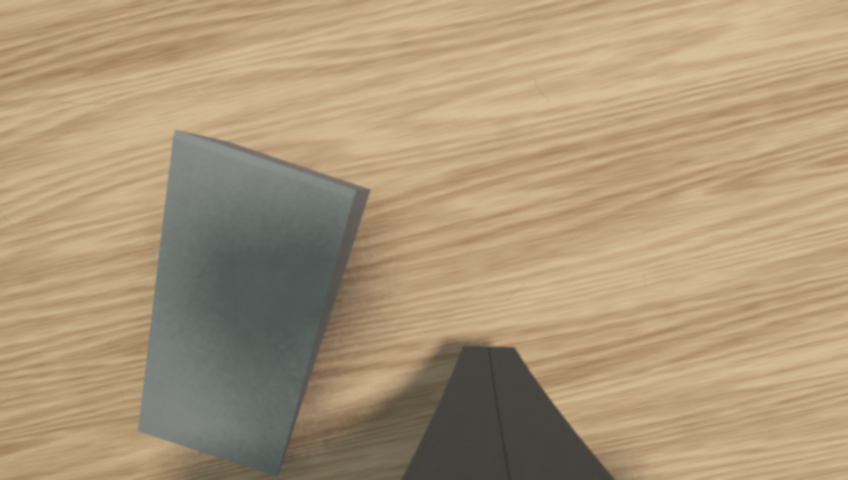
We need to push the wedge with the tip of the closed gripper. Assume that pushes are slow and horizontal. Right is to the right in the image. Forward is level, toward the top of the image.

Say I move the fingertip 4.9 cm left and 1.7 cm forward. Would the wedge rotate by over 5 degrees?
No.
